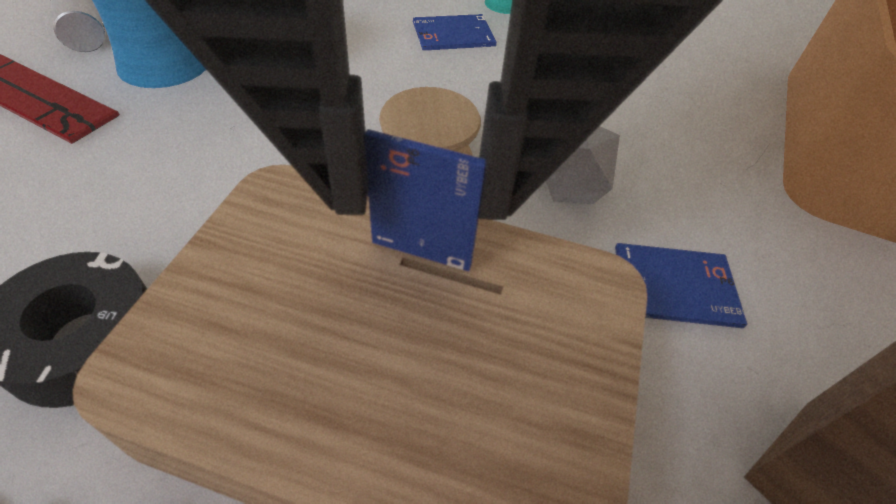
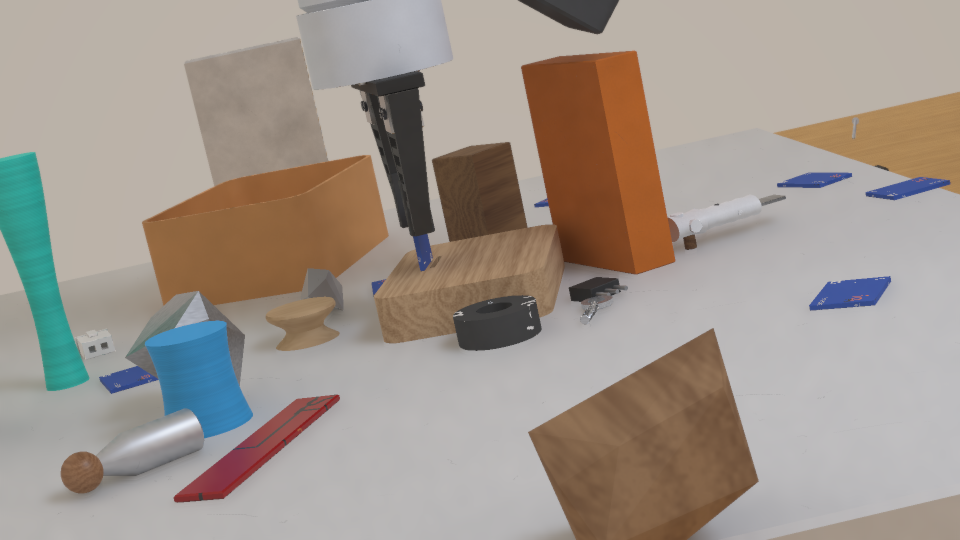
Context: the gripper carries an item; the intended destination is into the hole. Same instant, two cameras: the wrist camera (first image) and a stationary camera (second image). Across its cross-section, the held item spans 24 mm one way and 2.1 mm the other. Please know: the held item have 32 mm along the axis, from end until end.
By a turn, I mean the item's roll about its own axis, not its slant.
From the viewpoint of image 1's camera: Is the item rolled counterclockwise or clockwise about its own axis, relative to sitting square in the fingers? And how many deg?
clockwise, 19 deg
